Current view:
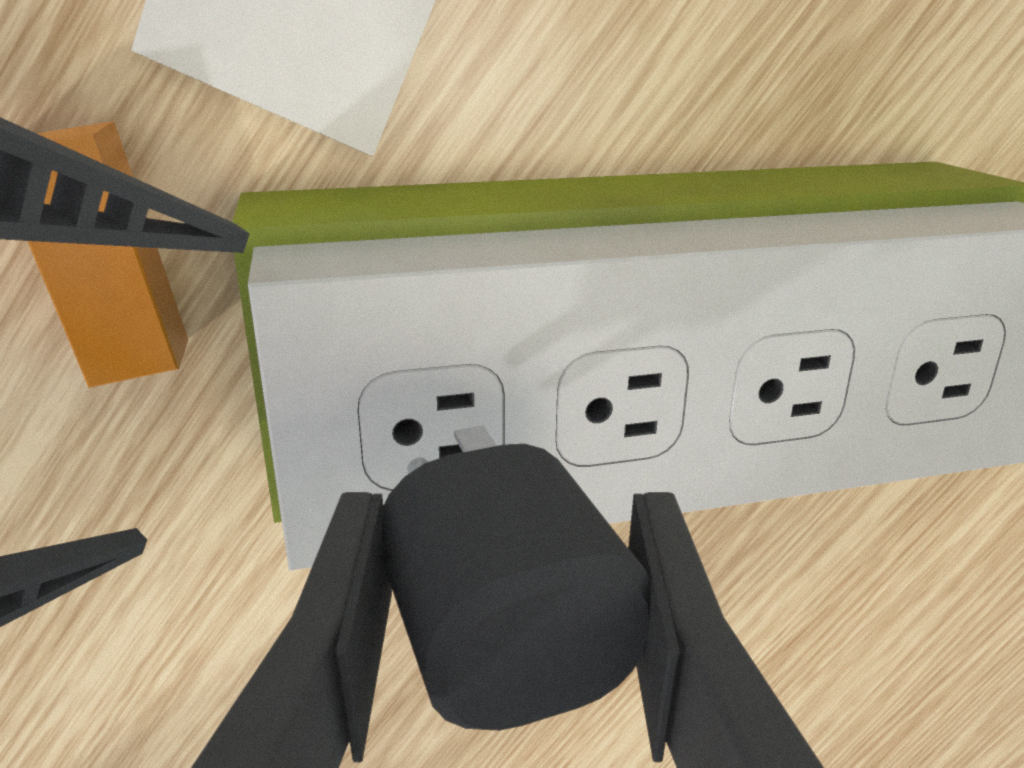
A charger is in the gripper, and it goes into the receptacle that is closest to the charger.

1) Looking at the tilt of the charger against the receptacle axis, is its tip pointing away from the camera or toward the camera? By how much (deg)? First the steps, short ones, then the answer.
If it were straight, the charger would be seen about 32° from end-on
It's seen about 35° from end-on
Its rear end leans 35 - 32 = 3° away from the camera, so its tip points toward the camera
=> 3 degrees toward

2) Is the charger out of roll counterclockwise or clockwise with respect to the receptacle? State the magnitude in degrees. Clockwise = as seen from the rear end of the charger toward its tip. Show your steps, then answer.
Across its tip, its midline runs from [406, 468] to [482, 453]
Matched to the receptacle, that would run from [406, 468] to [482, 454]
So it's rolled about 1° counterclockwise
=> 1 degree counterclockwise

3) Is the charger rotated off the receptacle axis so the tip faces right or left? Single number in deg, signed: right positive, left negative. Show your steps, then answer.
Tip at [445, 460]
50 mm back along its center line: [535, 626]
If it were straight, that would be at [501, 627]
The difference has a component of 33.4 px right
At about 6.58 px/mm, that's 33.4 / 6.58 = 5.1 mm
Its rear end leans asin(5.1 / 50) = 6° that way, so its tip points left
=> -6
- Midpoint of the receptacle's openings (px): [433, 429]
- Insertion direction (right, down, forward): [-0.24, -0.41, 0.88]
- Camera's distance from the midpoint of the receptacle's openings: 17.7 cm
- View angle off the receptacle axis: 30 degrees
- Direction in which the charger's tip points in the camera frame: [-0.35, -0.42, 0.84]
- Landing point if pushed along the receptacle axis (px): [434, 427]
